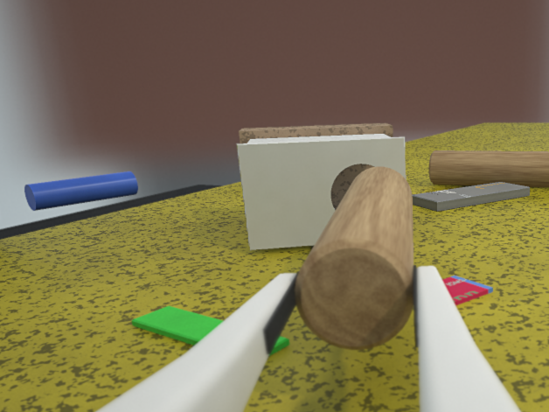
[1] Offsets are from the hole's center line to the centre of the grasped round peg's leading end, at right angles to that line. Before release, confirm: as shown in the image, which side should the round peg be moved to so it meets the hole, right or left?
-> Left
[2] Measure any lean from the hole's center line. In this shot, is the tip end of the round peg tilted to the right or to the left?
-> It's tilted to the right.
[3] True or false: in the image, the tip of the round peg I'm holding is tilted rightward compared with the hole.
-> True
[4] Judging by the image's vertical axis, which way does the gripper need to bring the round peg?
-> Down
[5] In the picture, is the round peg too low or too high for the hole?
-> It's too high in the picture.
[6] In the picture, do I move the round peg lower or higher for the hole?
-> Move it lower in the picture.
